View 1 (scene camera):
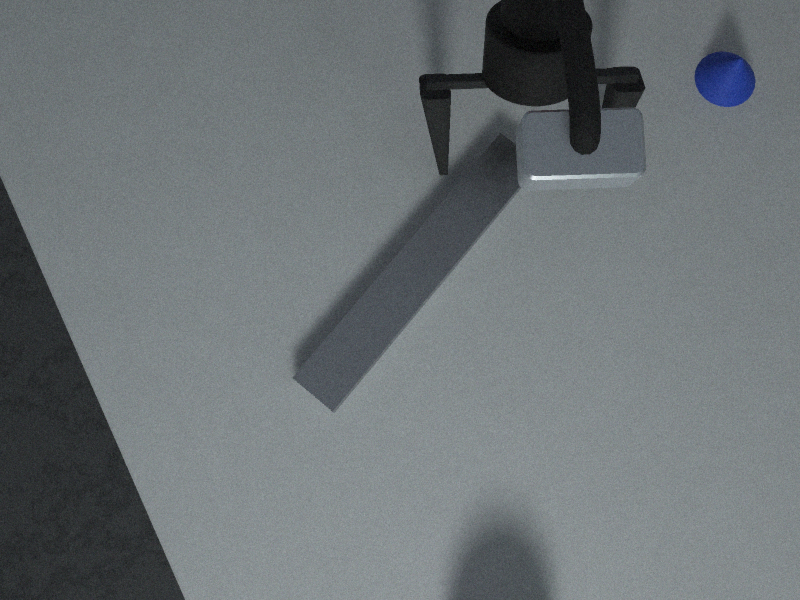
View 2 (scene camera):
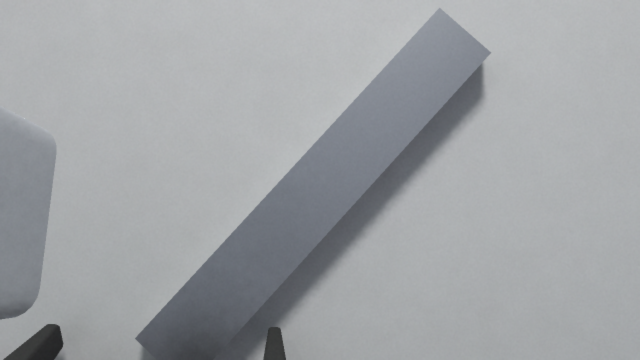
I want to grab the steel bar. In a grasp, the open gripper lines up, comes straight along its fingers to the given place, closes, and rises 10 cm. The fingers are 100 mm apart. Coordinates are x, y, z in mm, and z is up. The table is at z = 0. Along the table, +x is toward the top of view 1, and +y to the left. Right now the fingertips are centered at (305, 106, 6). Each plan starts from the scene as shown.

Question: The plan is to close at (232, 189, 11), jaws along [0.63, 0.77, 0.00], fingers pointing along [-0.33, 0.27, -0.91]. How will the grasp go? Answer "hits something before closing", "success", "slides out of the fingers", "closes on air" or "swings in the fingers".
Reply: success

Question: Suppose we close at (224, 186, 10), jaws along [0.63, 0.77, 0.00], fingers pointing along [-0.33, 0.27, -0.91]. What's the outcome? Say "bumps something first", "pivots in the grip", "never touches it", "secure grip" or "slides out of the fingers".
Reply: secure grip

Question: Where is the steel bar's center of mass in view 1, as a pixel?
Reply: (419, 269)

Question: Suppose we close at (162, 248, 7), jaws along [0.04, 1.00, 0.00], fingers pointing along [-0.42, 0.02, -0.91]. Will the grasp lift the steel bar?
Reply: No

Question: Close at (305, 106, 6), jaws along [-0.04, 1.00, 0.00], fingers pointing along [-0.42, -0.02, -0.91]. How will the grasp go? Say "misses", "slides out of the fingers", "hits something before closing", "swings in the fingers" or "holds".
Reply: slides out of the fingers

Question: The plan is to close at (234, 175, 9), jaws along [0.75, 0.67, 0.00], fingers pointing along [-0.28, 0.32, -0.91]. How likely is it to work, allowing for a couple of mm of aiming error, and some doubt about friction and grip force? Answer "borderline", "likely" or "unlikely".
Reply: borderline
